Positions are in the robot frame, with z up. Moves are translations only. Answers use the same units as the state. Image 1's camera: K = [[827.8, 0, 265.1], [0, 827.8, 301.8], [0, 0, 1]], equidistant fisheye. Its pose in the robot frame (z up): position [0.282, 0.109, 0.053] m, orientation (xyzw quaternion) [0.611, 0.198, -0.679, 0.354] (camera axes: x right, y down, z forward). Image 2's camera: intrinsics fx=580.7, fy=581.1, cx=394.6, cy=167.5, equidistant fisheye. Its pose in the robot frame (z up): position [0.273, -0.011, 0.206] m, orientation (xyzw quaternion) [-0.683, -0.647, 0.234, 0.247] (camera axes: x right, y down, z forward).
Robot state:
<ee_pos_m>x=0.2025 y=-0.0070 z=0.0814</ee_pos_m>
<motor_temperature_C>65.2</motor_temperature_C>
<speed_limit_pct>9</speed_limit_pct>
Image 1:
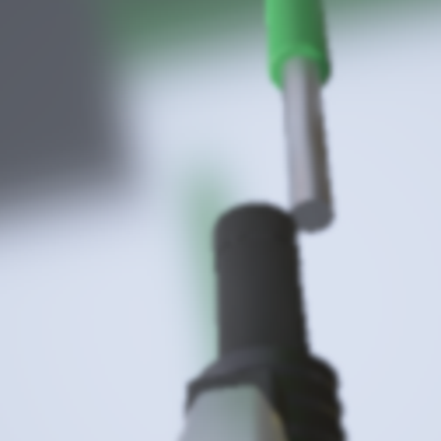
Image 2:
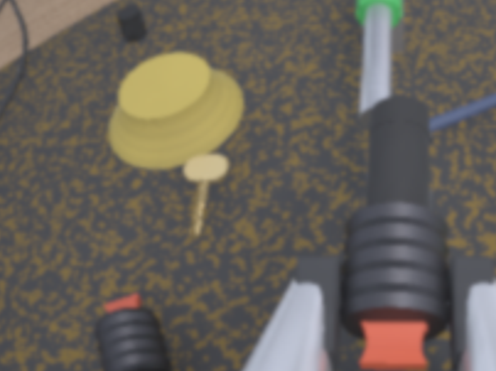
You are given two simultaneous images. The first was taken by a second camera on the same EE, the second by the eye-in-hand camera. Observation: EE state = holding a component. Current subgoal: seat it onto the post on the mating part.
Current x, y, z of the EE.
x=0.2025 y=-0.0070 z=0.0814
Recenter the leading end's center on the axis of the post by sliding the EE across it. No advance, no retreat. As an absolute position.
x=0.2021 y=-0.0148 z=0.0703
